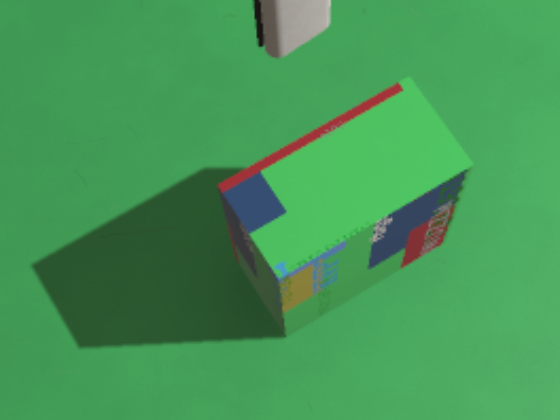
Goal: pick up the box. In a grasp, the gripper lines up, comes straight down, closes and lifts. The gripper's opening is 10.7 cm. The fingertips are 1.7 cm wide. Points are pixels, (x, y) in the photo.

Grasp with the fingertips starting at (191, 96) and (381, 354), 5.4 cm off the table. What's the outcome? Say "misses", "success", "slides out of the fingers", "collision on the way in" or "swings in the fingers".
success
